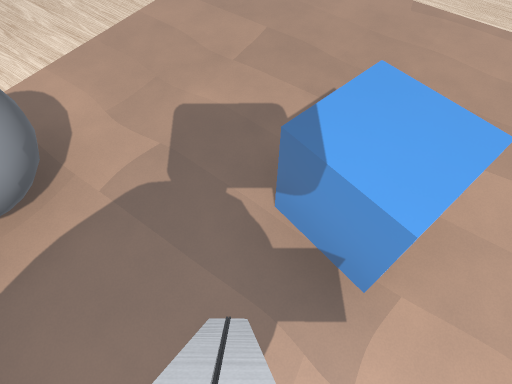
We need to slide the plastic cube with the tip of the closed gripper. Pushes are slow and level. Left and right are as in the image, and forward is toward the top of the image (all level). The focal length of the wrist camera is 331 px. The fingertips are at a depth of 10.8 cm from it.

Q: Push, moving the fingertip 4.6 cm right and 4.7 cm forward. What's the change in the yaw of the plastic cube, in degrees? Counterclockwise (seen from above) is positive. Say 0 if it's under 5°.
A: 0

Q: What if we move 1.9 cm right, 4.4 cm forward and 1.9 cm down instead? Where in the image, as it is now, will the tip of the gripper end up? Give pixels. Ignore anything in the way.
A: [278, 230]

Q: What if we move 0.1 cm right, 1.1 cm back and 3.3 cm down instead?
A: [237, 372]

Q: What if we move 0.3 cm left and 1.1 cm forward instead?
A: [222, 291]
